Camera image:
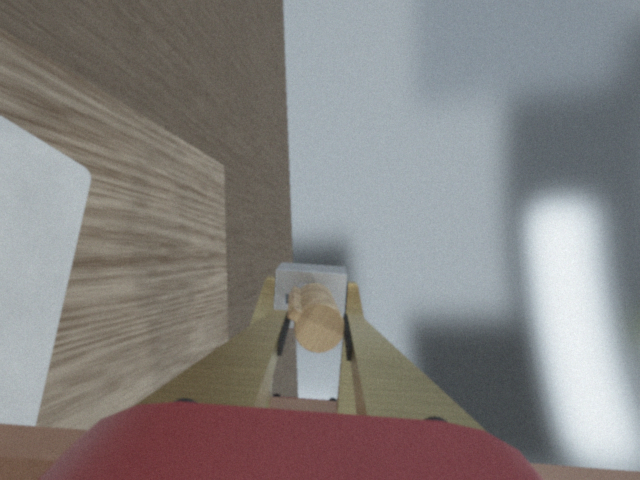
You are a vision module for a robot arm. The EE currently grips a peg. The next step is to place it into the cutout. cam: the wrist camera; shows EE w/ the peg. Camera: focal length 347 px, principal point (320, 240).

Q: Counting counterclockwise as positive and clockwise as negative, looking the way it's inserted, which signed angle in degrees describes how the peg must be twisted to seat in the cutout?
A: 26°
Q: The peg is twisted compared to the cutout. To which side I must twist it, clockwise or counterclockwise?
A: Counterclockwise
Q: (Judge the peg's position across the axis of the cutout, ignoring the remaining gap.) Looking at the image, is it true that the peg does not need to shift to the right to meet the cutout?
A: Yes
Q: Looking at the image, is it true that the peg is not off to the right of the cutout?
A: No
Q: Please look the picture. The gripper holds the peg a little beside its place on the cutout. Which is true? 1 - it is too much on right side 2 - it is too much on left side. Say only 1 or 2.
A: 1
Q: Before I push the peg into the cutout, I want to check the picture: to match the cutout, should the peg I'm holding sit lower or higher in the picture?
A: lower
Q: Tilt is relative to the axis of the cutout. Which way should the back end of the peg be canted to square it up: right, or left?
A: It should be canted left.
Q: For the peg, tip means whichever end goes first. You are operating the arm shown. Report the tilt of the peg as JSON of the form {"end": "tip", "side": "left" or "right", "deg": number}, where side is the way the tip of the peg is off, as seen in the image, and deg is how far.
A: {"end": "tip", "side": "left", "deg": 5}
